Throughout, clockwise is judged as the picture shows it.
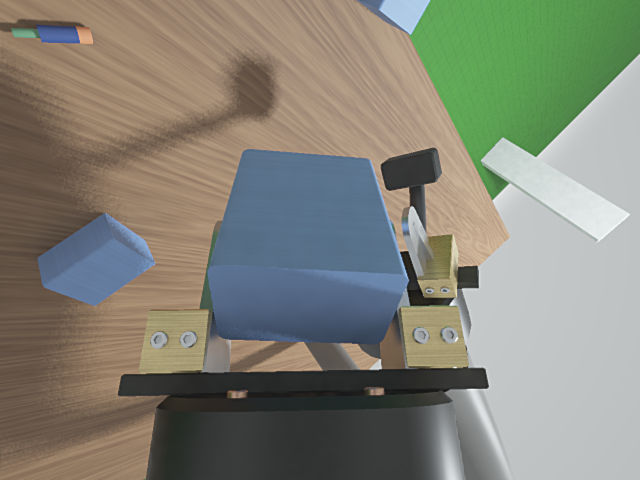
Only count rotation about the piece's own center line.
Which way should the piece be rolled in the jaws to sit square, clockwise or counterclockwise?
Counterclockwise
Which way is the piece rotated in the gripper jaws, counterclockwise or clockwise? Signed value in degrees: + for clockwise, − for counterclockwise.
+5
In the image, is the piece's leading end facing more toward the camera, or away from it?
Away
